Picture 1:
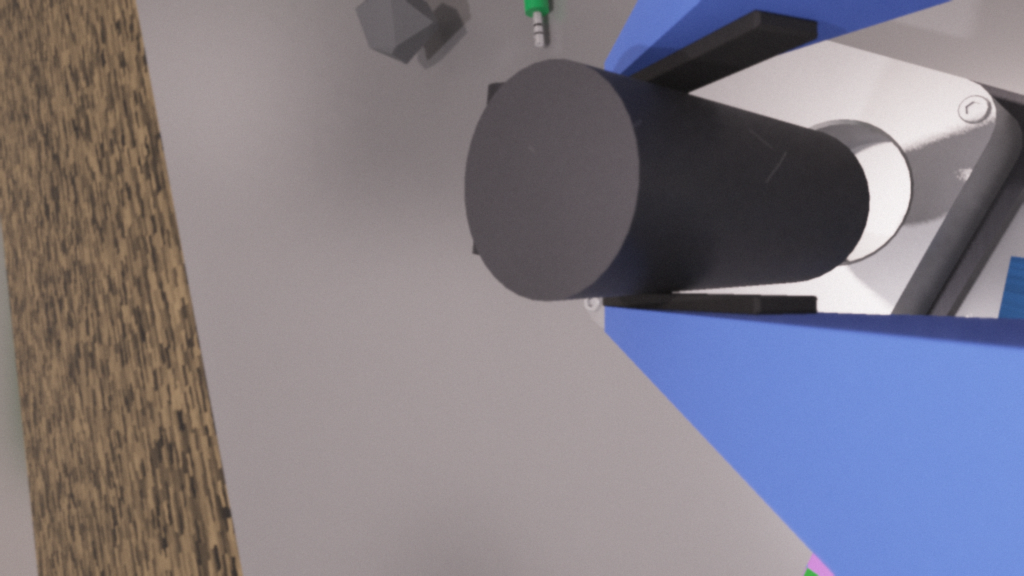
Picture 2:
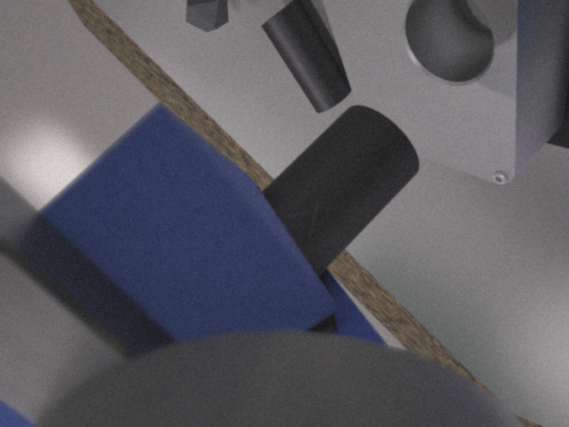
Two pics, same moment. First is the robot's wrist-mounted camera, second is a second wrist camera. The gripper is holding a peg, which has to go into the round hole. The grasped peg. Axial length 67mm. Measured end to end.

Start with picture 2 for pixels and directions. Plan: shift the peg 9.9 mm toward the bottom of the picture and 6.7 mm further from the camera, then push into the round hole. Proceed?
No. That move goes the wrong way. Swing the peg's back end 2° nearer to the camera, pivoting on its tip. Shift the peg 9.9 mm toward the top of the picture and 6.7 mm further from the camera. Then push it straight in.
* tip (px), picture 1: (789, 206)
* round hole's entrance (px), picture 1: (832, 193)
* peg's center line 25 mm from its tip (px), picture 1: (720, 199)
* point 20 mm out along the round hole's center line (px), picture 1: (799, 185)
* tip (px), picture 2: (379, 143)
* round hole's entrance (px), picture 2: (443, 40)
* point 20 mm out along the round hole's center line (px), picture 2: (405, 76)
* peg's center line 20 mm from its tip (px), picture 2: (334, 188)
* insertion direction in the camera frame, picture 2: [0.71, -0.67, 0.19]
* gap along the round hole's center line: 47.1 mm
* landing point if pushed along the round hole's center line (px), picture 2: (475, 51)
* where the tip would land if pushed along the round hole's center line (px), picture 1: (872, 222)
